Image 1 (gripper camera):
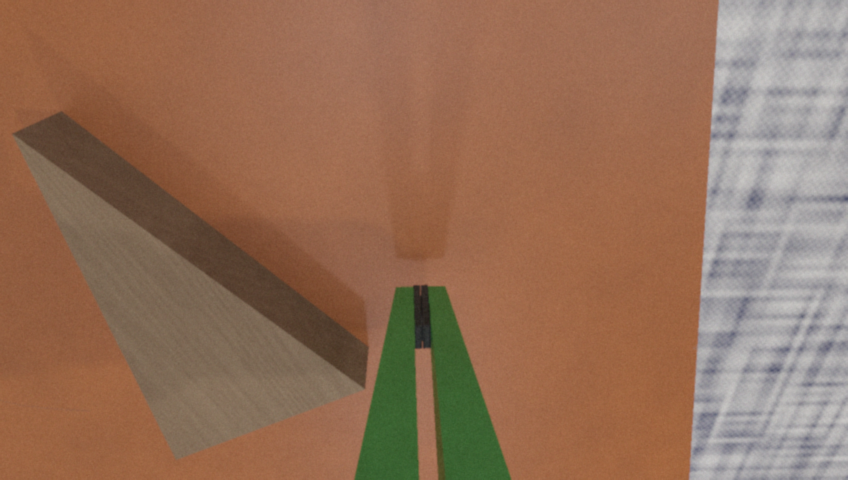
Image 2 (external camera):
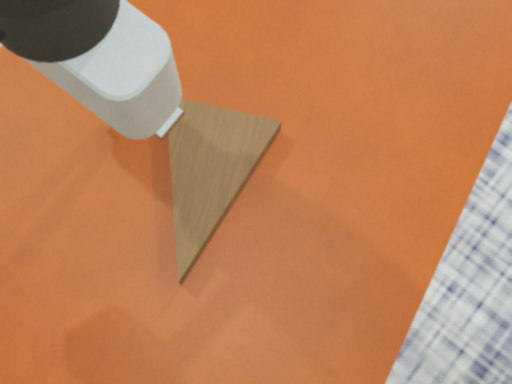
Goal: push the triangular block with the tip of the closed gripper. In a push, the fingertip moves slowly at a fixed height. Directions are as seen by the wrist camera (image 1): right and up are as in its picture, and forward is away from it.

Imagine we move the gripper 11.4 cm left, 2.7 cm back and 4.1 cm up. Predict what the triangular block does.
It slides, and turns counterclockwise by about 15° (seen from above).
